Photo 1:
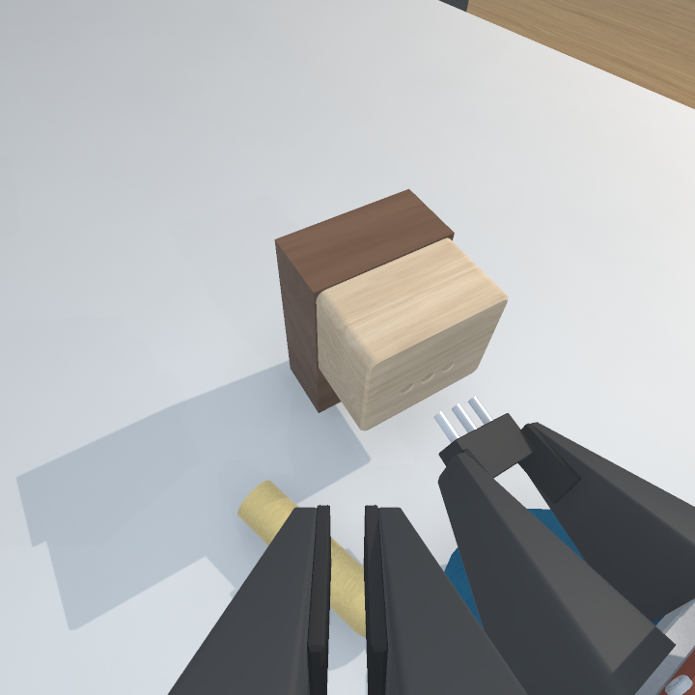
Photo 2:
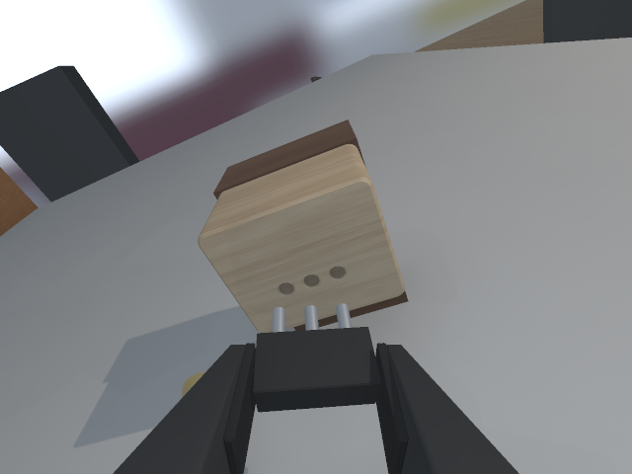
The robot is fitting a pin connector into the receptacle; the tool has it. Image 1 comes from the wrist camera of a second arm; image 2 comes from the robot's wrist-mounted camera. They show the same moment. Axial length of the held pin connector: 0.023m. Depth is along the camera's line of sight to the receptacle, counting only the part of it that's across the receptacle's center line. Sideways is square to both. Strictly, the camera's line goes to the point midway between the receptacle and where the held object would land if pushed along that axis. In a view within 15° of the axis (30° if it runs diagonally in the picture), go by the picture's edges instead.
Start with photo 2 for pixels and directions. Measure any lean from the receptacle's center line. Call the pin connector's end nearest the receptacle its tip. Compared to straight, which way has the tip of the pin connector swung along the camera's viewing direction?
Toward the camera

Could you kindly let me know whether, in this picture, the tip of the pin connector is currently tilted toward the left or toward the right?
The tip is tilted toward the left.

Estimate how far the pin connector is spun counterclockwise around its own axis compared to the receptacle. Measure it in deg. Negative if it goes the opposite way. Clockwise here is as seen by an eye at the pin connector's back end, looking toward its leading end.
-21

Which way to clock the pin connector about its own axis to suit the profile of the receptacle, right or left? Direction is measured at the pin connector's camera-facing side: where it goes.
Left

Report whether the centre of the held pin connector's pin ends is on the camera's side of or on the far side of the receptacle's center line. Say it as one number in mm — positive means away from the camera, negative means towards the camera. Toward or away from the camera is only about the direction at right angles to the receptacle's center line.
-1.7
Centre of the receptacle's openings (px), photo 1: (428, 377)
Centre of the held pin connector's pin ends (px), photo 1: (455, 406)
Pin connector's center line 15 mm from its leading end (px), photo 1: (486, 449)
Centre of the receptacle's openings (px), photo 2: (311, 281)
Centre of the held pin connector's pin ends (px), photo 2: (310, 309)
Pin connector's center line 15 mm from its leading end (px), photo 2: (314, 363)
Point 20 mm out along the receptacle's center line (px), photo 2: (313, 335)
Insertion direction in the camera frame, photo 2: [-0.03, -0.53, 0.85]
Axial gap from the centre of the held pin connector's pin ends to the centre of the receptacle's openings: 12.9 mm
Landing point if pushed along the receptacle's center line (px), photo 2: (310, 277)
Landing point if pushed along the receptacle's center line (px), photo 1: (429, 374)
